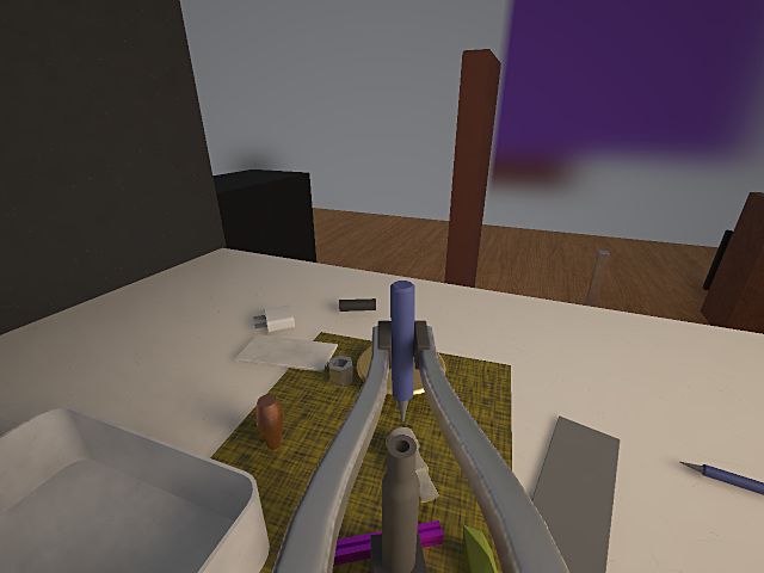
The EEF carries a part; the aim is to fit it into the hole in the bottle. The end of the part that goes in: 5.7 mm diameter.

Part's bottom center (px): (402, 420)
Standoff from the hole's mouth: 13.3 mm
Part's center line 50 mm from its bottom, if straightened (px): (405, 323)
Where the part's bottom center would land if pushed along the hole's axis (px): (402, 442)

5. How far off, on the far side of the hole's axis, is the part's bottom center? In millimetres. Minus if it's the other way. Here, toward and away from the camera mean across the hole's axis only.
2.0

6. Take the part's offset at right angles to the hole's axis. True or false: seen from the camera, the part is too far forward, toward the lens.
False

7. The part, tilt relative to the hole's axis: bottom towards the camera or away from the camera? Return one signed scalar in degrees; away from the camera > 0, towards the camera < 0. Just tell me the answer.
2

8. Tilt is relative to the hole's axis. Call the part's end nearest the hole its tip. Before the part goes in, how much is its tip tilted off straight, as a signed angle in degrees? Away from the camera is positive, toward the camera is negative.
+2°

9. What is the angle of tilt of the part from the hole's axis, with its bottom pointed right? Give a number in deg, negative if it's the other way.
1
